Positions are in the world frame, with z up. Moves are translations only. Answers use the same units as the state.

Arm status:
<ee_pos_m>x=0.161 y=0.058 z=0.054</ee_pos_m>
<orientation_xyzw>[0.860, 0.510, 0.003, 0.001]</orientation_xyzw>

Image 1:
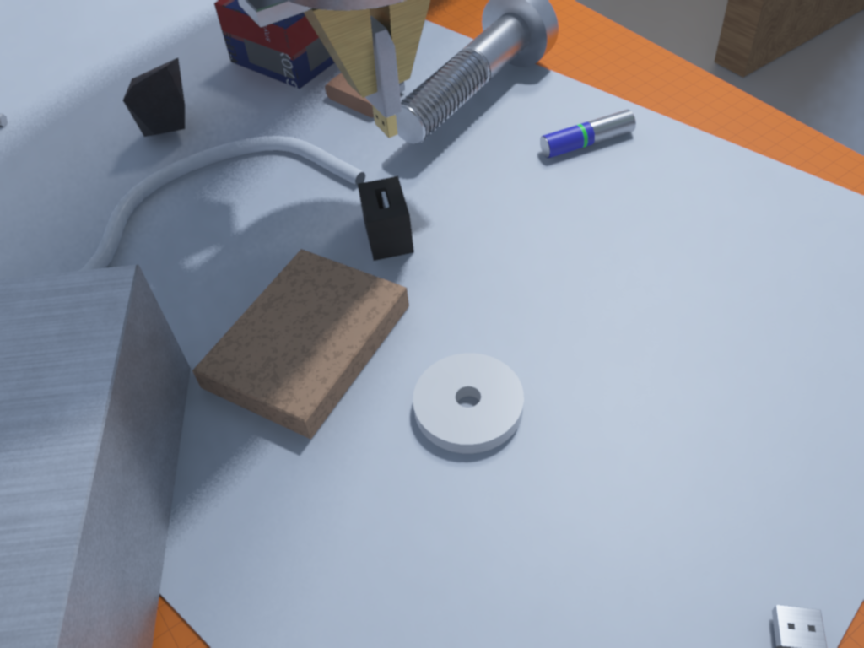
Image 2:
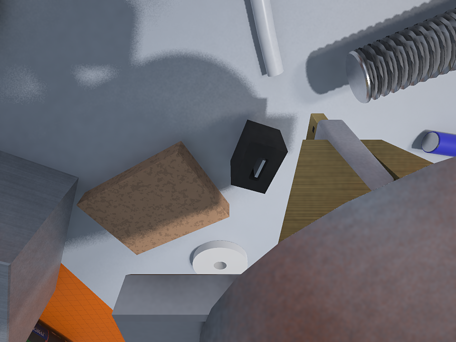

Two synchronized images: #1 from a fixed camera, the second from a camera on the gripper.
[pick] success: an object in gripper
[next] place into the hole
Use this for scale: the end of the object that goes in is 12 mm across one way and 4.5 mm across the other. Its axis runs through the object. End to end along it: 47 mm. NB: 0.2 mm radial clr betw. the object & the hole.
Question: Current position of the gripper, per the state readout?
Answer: x=0.161 y=0.058 z=0.054
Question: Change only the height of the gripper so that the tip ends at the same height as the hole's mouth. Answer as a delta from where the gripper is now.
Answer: x=0.000 y=0.000 z=-0.011
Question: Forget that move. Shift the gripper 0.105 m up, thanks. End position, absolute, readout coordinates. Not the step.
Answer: x=0.161 y=0.058 z=0.159
